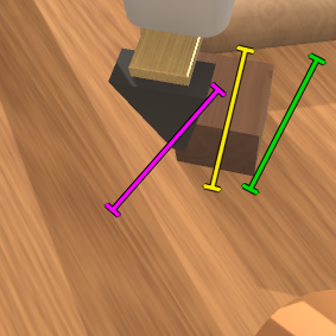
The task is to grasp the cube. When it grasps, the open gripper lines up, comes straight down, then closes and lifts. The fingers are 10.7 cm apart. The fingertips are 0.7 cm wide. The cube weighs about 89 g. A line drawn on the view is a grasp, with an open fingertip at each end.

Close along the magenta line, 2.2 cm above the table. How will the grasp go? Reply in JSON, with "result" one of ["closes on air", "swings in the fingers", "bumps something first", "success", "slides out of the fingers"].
{"result": "bumps something first"}
